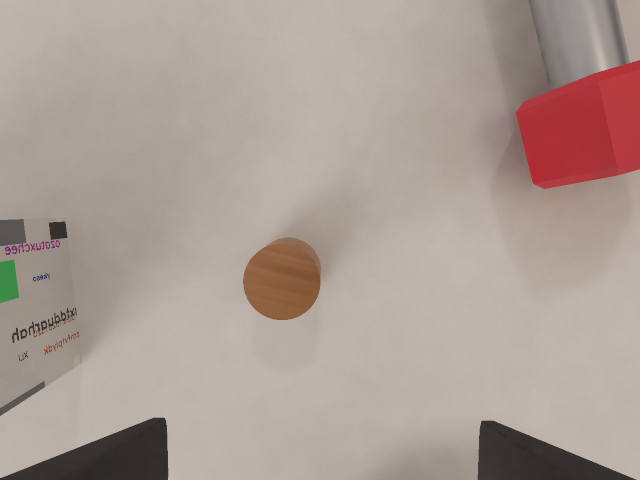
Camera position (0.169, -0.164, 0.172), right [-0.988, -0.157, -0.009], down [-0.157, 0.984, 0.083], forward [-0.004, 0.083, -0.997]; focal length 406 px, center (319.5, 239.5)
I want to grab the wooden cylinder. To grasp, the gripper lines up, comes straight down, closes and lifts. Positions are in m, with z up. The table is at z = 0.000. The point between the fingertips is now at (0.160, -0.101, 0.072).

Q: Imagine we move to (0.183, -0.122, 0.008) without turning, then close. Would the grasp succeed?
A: Yes.
